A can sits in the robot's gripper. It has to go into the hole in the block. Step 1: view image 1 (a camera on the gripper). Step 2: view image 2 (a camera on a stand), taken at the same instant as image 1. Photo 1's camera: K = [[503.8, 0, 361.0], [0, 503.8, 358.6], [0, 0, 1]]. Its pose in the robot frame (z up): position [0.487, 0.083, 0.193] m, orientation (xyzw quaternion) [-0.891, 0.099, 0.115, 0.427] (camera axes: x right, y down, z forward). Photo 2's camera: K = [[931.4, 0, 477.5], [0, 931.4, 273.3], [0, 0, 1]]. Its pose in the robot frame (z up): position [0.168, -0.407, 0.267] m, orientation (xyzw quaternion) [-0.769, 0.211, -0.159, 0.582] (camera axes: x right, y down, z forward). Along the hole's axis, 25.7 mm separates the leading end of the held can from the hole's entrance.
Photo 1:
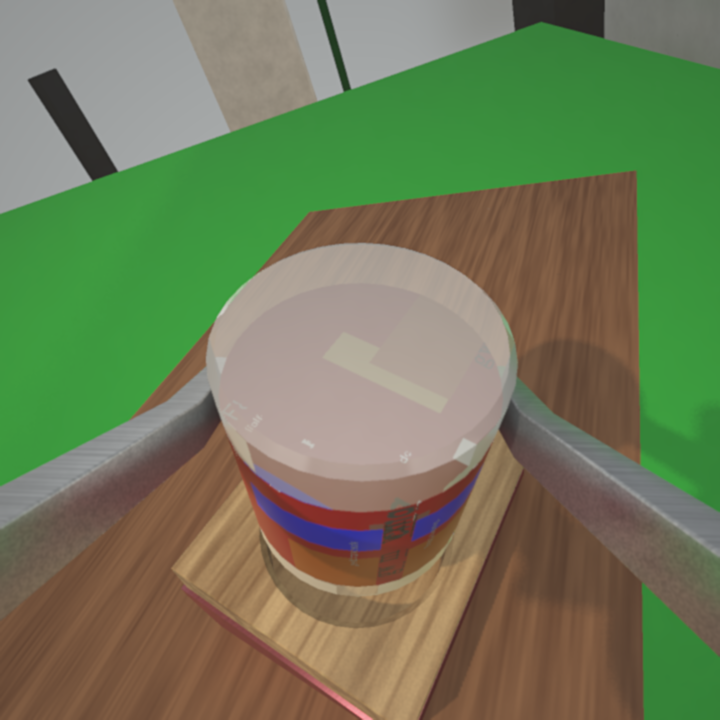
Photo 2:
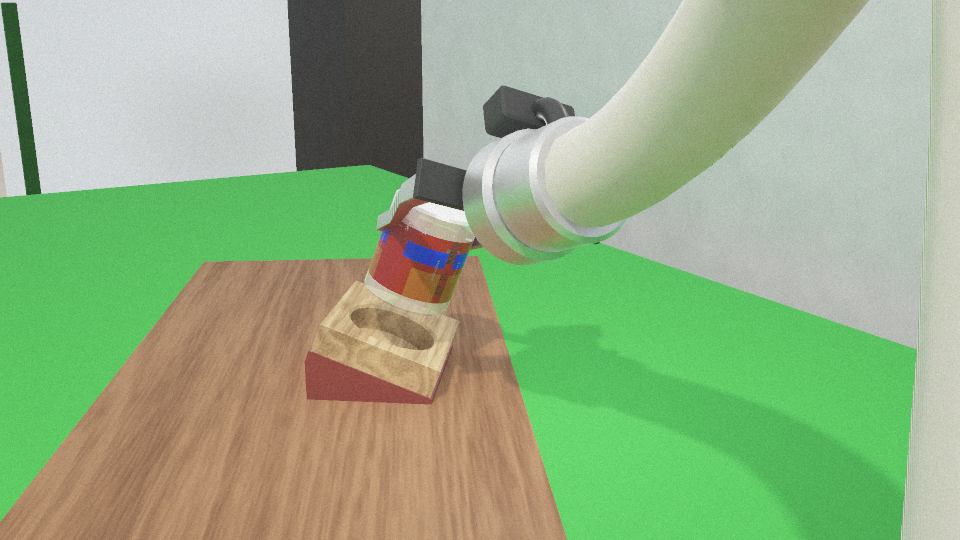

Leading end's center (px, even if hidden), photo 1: (358, 490)
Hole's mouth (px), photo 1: (357, 520)
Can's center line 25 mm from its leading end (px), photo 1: (359, 451)
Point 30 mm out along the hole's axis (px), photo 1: (358, 483)
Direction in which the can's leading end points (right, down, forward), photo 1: [-0.02, 0.64, 0.77]
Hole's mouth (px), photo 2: (393, 326)
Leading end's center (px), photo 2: (405, 296)
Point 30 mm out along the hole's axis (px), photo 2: (407, 290)
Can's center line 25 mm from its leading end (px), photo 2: (416, 265)
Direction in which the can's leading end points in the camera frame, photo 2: [-0.35, 0.89, 0.29]
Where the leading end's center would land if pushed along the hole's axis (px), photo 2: (393, 326)
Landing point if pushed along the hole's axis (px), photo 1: (357, 522)
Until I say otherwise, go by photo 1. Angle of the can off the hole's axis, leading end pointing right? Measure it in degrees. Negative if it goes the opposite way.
0
